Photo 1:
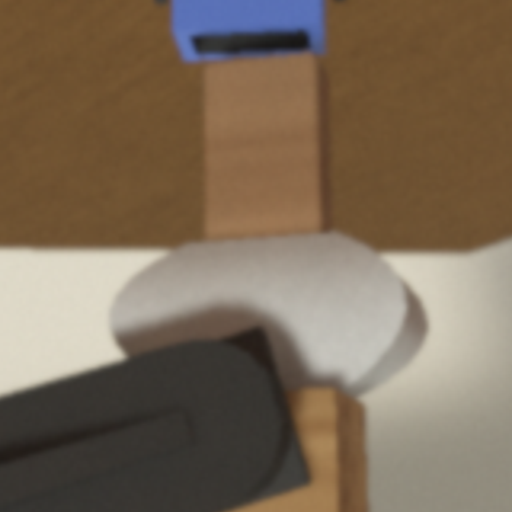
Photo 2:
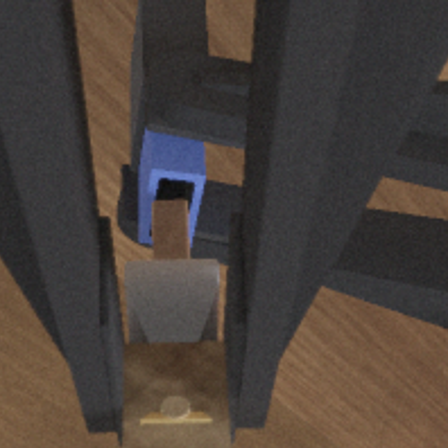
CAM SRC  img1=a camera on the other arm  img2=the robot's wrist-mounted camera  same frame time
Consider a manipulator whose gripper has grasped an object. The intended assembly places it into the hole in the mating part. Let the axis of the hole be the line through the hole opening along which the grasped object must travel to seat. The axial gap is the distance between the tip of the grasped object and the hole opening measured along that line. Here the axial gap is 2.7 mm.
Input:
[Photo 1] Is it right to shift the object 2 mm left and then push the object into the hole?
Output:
Not yet. Roll the object 10° clockwise, as seen from its tail end. Then make that move, and push it straight in.
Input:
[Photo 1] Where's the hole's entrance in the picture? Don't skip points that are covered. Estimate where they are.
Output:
(251, 42)
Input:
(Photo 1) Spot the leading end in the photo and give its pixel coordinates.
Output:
(266, 67)
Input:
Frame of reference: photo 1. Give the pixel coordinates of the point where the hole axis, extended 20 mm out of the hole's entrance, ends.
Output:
(254, 234)
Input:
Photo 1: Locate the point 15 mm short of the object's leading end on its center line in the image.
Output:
(269, 211)
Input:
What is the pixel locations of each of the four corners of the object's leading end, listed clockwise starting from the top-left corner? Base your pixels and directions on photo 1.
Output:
(205, 64), (314, 52), (326, 70), (221, 81)
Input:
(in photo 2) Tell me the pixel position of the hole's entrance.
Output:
(171, 210)
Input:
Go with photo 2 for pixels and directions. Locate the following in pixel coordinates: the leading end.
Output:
(170, 228)
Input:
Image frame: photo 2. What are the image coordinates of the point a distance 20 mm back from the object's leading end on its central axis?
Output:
(172, 313)
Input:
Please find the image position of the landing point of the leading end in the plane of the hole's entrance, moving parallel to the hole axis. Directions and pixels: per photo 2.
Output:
(170, 217)
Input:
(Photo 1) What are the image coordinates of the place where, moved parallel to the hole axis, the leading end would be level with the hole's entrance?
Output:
(265, 42)
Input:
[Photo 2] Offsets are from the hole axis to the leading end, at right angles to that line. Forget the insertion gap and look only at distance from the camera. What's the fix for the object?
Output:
Move it toward the camera.
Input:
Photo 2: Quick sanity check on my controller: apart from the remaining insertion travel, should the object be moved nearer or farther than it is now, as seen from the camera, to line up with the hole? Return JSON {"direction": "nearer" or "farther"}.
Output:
{"direction": "nearer"}
